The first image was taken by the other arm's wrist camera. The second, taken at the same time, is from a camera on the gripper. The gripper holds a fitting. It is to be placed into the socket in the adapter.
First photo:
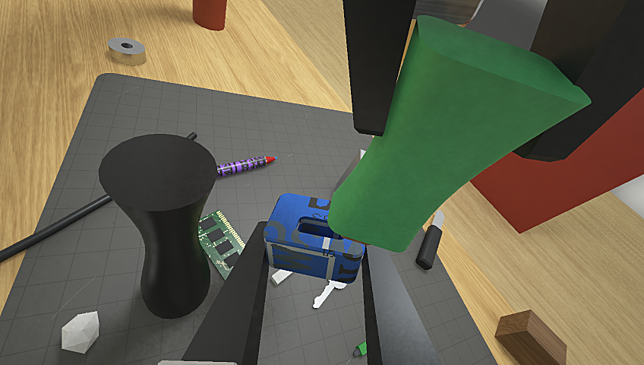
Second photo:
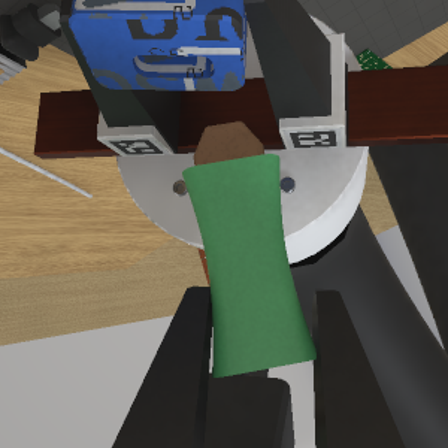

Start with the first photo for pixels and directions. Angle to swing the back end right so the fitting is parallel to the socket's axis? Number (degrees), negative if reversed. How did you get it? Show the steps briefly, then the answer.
Tip at (355, 236)
30 mm back along its center line: (414, 160)
If it were straight, that would be at (380, 137)
The difference has a component of 34.3 px right
At about 5.77 px/mm, that's 34.3 / 5.77 = 5.9 mm
Its back end leans asin(5.9 / 30) = 11° that way, so its tip points left
Answer: -11
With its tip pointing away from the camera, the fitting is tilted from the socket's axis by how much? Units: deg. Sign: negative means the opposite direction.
9
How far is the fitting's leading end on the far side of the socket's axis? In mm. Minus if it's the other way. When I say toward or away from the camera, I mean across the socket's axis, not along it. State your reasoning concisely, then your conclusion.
The first photo: tip at (355, 236), socket at (321, 227)
The second photo: tip at (224, 126), socket at (173, 67)
Let g be the gap along the axis, d the offset away from the first photo's camera, and s the offset to the right in the first photo
s ≈ 9.9 mm
In the first photo it looks -1.4 mm out along the axis: 0.62 g + 0.78 d - 0.08 s = -1.4
In the second photo it looks 10.0 mm out along the axis: 0.78 g - 0.6 d - 0.14 s = 10.0
Solving: g = 8.7 mm, d = -7.7 mm
Answer: -7.7
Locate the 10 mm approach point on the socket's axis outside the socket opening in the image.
(324, 205)
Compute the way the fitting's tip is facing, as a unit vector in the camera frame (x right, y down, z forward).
[-0.23, 0.61, 0.76]
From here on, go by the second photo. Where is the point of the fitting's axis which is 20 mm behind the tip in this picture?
(240, 219)
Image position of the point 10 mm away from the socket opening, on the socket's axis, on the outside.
(169, 109)
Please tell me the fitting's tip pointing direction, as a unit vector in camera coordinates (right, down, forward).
[-0.17, -0.96, 0.22]
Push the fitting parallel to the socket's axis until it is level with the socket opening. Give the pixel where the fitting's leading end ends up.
(226, 92)
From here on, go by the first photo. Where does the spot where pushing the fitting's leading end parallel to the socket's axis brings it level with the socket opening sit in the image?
(350, 255)
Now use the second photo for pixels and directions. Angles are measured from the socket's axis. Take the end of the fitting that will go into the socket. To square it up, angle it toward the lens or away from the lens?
Away from the lens
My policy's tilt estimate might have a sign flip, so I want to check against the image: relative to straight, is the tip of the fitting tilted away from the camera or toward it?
The tip is tilted toward the camera.
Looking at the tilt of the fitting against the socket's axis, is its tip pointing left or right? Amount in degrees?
13 deg left
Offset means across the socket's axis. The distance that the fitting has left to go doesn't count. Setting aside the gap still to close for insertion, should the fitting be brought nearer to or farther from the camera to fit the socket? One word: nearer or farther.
nearer
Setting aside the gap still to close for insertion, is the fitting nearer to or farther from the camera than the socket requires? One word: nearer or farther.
farther
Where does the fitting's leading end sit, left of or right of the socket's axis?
right
